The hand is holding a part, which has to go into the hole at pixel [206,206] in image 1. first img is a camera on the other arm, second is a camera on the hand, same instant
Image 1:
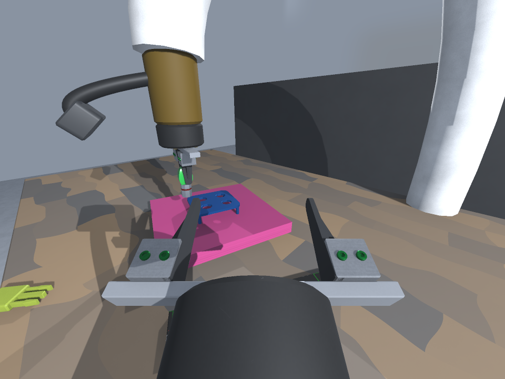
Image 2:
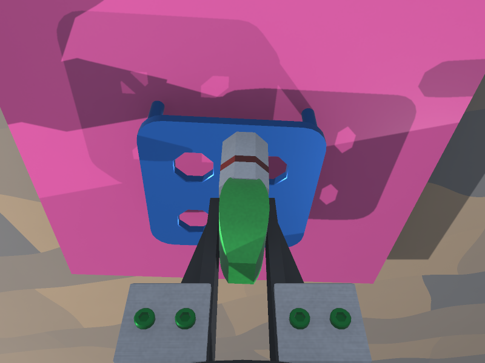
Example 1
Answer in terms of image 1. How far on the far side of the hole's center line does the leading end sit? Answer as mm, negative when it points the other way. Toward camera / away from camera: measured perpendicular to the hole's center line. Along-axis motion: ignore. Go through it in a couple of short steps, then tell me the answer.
Image 1: leading end at x=186, y=195, hole at x=206, y=206
Image 2: leading end at x=244, y=148, hole at x=193, y=168
Let g be the gap along the axis, d the offset away from image 1's camera, and s the offset to the right in image 1
s ≈ -26.5 mm
In image 1 it looks 19.1 mm out along the axis: 0.89 g + 0.45 d + 0.02 s = 19.1
In image 2 it looks 15.0 mm across the axis (right is positive): 1.0 d - 0.07 s = 15.0
Solving: g = 15.4 mm, d = 13.1 mm
=> +13.1
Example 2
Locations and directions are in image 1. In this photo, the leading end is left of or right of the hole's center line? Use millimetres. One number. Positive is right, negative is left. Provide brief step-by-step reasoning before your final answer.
Leading end at x=186, y=195, hole at x=206, y=206
Gap along the axis ≈ 15.4 mm
Pushed straight in, it lands at x=188, y=204
Its miss has a component of 18.3 px left
Scale that way ≈ 0.69 px/mm
Offset = 18.3 / 0.69 = 26.5 mm
=> -26.5
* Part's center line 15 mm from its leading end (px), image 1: x=186, y=186
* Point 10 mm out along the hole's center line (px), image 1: x=206, y=200
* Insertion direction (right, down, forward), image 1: [0.00, 0.92, 0.39]
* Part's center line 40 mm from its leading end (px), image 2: x=242, y=258
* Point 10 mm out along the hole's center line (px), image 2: x=191, y=186
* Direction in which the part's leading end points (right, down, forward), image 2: [0.02, -0.73, 0.69]
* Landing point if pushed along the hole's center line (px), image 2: x=244, y=119
